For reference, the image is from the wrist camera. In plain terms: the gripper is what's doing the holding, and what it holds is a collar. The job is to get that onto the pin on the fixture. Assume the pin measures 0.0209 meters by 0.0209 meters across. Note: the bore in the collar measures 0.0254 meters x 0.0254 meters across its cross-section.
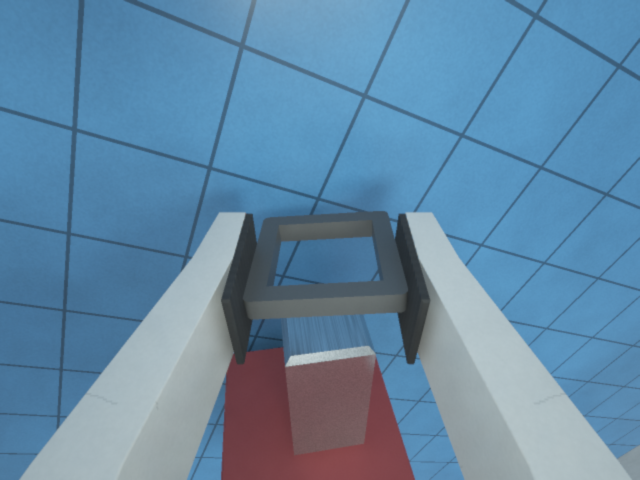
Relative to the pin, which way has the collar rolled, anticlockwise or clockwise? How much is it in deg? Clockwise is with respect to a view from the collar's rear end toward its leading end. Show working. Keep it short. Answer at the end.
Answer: Across its leading end, its midline runs from [258, 270] to [395, 263]
Matched to the pin, that would run from [257, 277] to [393, 256]
So it's rolled about 9° clockwise
Answer: 9° clockwise

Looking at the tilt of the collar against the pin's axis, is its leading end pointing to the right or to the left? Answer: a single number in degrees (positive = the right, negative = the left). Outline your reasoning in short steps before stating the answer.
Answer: Leading end at [326, 267]
10 mm back along its center line: [323, 233]
If it were straight, that would be at [326, 235]
The difference has a component of 3.0 px to the left
At about 4.23 px/mm, that's 3.0 / 4.23 = 0.7 mm
Its rear end leans asin(0.7 / 10) = 4° that way, so its leading end points to the right
Answer: 4

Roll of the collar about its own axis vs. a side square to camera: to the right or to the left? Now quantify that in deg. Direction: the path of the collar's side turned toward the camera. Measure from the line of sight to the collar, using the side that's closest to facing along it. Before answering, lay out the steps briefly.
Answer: Across its leading end, its midline runs from [258, 270] to [395, 263]
Square to the camera, that would run from [257, 272] to [395, 261]
So it's rolled about 3° to the left
Answer: 3° left

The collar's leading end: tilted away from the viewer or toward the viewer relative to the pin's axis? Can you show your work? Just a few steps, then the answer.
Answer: If it were straight, the collar would be seen about 49° from end-on
It's seen about 52° from end-on
Its rear end leans 52 - 49 = 3° away from the viewer, so its leading end points toward the viewer
Answer: toward

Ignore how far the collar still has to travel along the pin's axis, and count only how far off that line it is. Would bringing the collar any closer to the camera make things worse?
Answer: No

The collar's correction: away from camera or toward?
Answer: Toward the camera.

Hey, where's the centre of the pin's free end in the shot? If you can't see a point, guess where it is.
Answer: [323, 320]

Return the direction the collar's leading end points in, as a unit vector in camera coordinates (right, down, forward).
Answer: [0.07, 0.83, 0.56]

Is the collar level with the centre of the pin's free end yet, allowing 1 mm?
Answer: no

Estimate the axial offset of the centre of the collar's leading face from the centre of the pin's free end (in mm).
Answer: 9.2

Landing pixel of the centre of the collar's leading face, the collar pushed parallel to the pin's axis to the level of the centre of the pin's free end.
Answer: [326, 293]

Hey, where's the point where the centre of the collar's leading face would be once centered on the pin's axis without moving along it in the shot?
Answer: [324, 294]
